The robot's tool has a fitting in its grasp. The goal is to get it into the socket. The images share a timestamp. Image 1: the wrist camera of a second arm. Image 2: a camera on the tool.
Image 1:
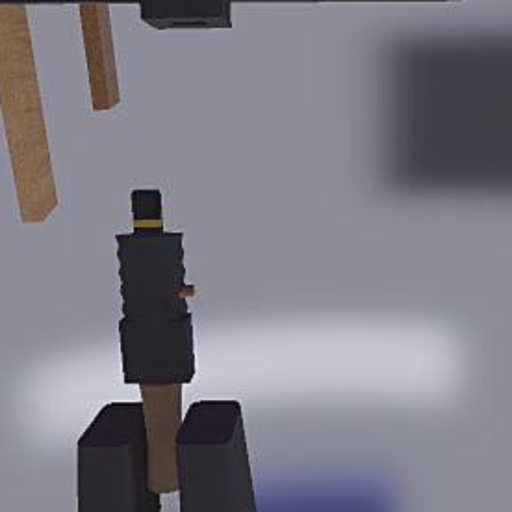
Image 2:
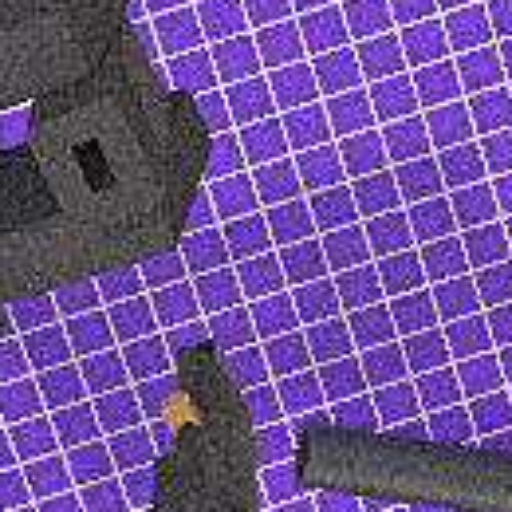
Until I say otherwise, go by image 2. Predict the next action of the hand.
Turn the fitting 2° clockwise, as seen from its tail end. Shift the fitting 1.09 cm to the left and 0.51 cm toward the viewer. Then slide it straight in.

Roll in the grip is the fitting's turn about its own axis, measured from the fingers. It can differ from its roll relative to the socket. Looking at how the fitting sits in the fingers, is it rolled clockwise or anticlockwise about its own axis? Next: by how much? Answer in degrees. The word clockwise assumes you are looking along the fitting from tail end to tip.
0°
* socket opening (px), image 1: (188, 23)
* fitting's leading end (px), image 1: (145, 189)
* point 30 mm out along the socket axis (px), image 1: (201, 238)
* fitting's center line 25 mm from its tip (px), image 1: (157, 339)
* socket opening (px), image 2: (94, 166)
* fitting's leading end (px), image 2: (216, 358)
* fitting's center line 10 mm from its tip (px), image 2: (216, 426)
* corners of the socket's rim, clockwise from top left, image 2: (70, 148), (95, 137), (119, 184), (93, 195)
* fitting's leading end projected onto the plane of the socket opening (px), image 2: (215, 228)
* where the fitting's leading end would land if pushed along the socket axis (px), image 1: (133, 33)
